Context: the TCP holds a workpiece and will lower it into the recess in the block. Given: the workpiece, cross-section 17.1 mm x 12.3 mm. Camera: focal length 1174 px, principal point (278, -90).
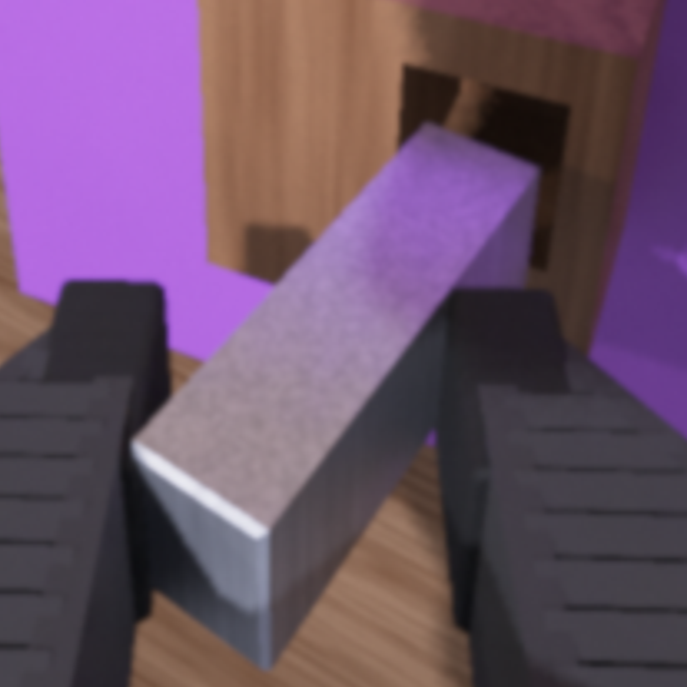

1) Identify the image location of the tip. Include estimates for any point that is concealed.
(477, 207)
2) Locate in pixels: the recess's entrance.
(475, 169)
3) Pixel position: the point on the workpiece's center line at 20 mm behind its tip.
(377, 335)
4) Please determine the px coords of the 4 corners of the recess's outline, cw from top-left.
(401, 62), (571, 105), (547, 272), (392, 225)
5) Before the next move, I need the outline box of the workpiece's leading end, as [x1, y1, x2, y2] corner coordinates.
[425, 125, 536, 287]
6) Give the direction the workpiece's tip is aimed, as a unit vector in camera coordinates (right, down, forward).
[0.58, -0.40, 0.71]
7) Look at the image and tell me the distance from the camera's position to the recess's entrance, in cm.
13.1 cm
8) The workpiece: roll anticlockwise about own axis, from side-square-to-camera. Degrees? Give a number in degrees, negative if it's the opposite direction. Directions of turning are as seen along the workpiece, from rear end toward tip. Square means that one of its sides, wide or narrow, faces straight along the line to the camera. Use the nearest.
23
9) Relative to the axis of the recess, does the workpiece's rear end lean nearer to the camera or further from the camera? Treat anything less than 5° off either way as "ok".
ok
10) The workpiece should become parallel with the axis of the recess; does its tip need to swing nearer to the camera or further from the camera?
further
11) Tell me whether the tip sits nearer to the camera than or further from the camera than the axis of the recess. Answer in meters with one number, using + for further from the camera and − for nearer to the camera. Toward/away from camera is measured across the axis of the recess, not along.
-0.0011
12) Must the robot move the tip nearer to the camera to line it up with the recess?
no
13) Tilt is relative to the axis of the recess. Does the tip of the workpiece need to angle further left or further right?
Further left
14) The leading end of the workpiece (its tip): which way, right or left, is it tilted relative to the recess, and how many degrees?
Right, 10°
